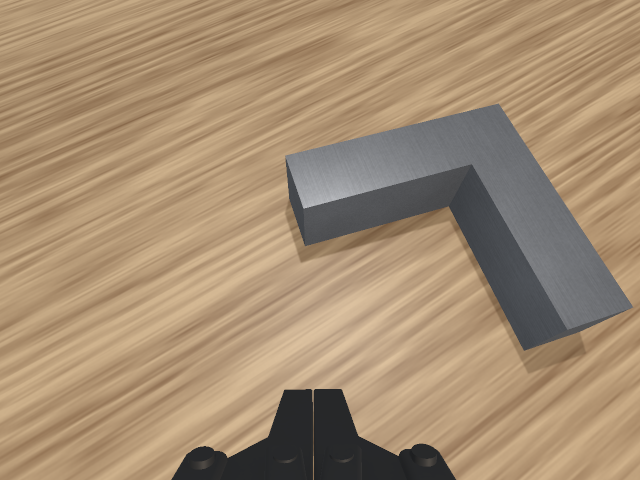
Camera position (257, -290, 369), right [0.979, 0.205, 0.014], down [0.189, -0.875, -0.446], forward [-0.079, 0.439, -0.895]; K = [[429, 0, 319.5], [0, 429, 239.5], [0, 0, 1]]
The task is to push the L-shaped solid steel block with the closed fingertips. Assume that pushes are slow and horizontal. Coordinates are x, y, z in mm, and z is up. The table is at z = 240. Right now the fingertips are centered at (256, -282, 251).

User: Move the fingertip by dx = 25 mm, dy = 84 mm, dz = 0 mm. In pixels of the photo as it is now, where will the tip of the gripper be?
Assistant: (438, 169)

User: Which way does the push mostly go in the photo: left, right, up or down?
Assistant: up

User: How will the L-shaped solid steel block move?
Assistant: It slides, and turns clockwise by about 20° (seen from above).
